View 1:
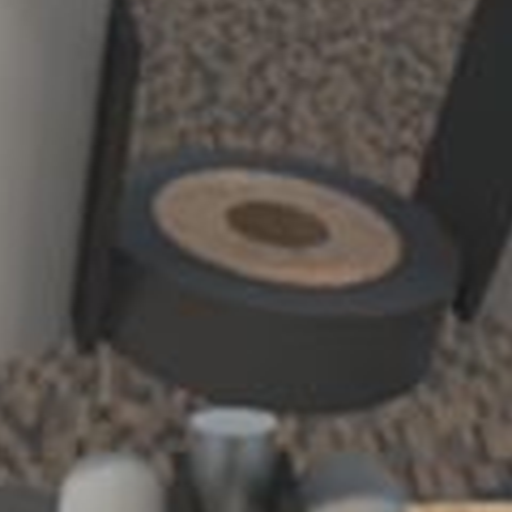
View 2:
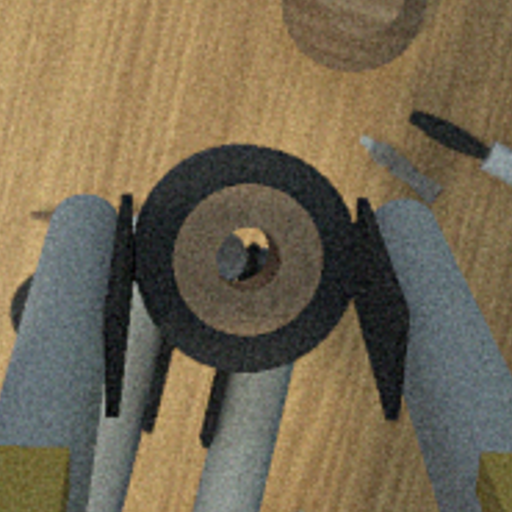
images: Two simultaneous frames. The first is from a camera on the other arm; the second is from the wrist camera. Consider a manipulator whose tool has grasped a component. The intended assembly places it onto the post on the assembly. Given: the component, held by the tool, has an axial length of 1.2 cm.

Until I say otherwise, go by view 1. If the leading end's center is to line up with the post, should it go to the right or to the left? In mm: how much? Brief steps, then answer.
Leading end at (256, 322), post at (233, 421)
Gap along the axis ≈ 11.6 mm
Pushed straight on, it lands at (254, 422)
Its miss has a component of 20.7 px to the right
Scale that way ≈ 8.91 px/mm
Offset = 20.7 / 8.91 = 2.3 mm
=> 2.3 mm left
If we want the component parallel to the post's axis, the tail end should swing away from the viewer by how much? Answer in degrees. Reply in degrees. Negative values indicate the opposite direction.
14
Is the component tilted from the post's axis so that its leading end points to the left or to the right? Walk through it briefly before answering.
Leading end at (256, 322)
10 mm back along its center line: (273, 241)
If it were straight, that would be at (258, 232)
The difference has a component of 15.3 px to the right
At about 9.28 px/mm, that's 15.3 / 9.28 = 1.6 mm
Its tail end leans asin(1.6 / 10) = 9° that way, so its leading end points to the left
=> left
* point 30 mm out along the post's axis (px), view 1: (238, 154)
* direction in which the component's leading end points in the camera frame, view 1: [-0.15, 0.85, 0.51]
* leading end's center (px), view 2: (238, 250)
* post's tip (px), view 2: (223, 255)
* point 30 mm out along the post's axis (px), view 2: (233, 229)
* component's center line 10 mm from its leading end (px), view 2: (246, 258)
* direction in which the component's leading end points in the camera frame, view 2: [-0.12, -0.05, 0.99]
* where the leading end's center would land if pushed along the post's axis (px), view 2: (233, 259)
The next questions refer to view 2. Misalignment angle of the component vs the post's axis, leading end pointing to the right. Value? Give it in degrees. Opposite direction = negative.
-5
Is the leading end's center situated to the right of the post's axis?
yes
